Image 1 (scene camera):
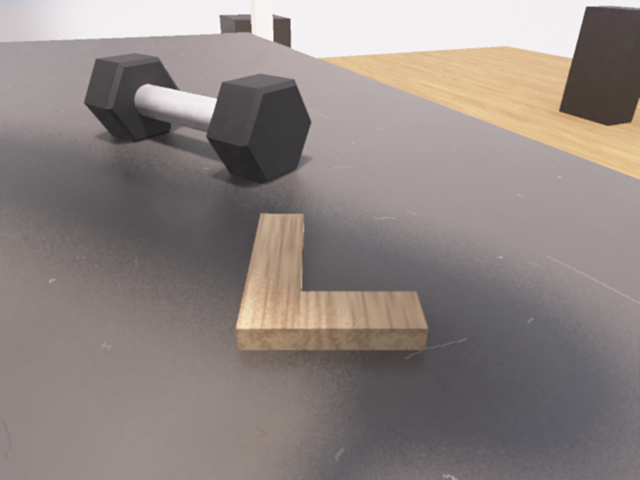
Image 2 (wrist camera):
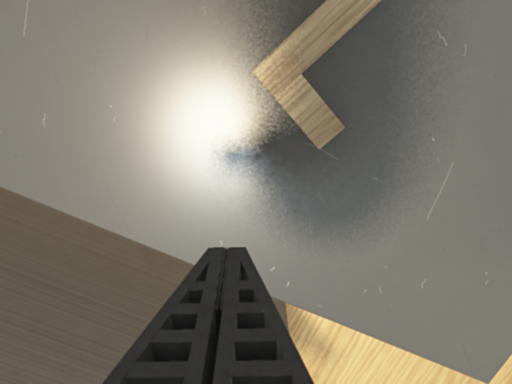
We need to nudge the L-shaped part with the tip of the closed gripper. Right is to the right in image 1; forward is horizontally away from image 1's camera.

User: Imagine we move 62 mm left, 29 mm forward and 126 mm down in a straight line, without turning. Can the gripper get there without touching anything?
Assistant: Yes.
